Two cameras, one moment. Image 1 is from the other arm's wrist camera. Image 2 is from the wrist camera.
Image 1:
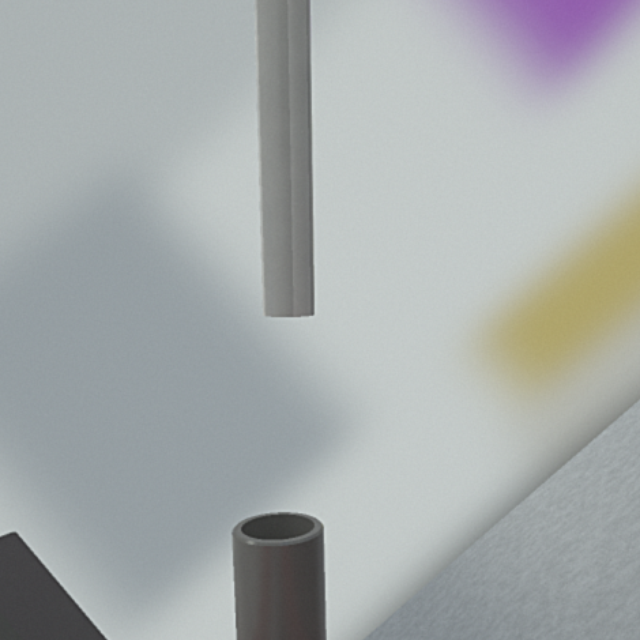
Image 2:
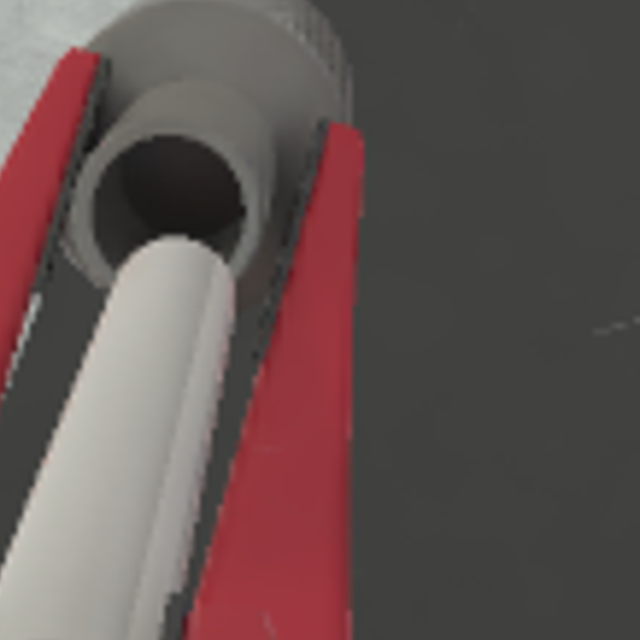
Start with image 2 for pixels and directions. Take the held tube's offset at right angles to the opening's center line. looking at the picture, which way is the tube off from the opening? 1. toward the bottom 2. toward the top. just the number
1
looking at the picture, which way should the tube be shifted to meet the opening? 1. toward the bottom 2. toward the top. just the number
2
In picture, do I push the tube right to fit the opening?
No
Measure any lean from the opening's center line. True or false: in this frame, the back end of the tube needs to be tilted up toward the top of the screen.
True
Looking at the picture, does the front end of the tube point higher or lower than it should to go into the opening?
higher
